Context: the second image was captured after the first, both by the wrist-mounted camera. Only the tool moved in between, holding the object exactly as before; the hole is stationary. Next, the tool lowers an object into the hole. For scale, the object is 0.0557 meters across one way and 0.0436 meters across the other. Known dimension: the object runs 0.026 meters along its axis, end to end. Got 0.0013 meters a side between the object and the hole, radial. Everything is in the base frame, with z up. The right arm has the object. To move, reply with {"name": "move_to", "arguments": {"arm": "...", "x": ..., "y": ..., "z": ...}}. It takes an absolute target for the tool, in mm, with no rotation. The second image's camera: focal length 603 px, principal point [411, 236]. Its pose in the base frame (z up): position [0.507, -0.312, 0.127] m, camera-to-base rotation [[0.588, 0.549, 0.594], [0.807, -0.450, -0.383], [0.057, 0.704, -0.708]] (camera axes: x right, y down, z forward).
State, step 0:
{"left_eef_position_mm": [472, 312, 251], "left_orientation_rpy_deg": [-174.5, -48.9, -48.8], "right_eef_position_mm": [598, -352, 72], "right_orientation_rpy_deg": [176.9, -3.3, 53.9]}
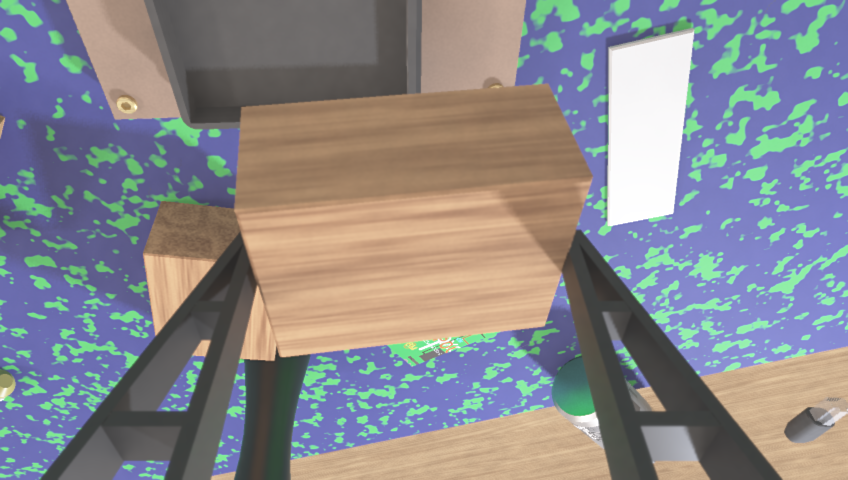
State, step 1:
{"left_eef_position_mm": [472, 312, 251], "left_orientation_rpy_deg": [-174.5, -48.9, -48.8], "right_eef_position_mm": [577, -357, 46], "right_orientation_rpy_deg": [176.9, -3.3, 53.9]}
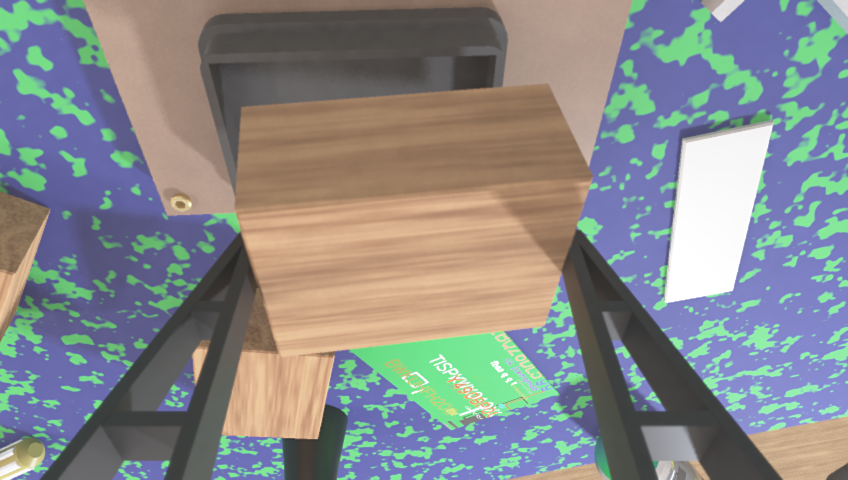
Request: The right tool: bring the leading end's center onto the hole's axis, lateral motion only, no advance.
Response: {"name": "move_to", "arguments": {"arm": "right", "x": 575, "y": -366, "z": 46}}
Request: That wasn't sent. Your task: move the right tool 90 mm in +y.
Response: {"name": "move_to", "arguments": {"arm": "right", "x": 577, "y": -267, "z": 46}}
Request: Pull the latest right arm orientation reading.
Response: [176.9, -3.3, 53.9]
